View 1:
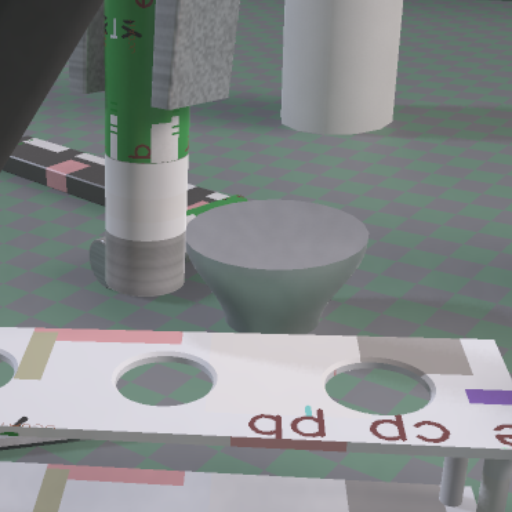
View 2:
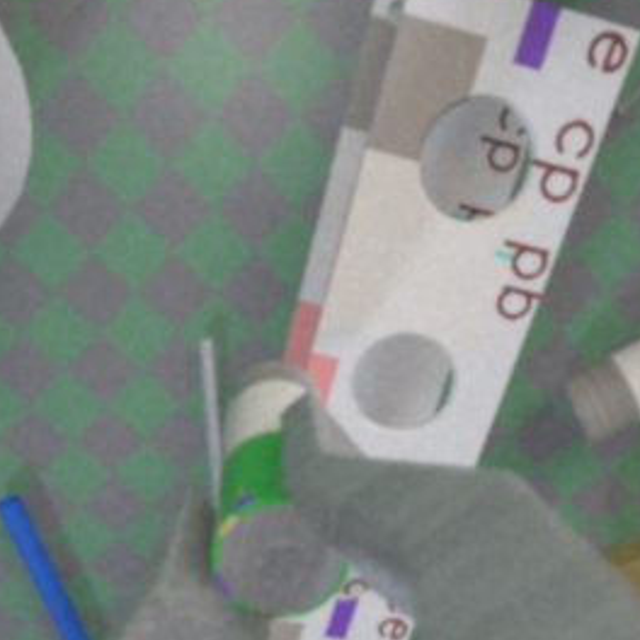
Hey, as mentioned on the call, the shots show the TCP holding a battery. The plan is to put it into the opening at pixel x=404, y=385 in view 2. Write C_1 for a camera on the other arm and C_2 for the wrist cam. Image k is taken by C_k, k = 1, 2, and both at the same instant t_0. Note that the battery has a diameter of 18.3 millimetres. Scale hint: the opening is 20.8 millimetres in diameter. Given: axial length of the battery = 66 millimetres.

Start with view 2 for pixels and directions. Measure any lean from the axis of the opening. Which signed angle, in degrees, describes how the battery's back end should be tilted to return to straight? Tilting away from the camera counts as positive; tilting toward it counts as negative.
+3°
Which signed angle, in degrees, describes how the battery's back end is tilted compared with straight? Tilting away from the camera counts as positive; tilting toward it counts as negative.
-3°
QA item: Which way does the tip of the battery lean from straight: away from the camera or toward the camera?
The tip leans 3° away from the camera.
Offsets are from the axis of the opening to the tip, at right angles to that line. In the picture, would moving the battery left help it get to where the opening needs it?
No
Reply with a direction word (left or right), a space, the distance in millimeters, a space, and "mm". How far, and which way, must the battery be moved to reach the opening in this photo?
right 25.8 mm
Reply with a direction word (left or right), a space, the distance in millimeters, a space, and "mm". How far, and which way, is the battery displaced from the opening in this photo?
left 25.8 mm
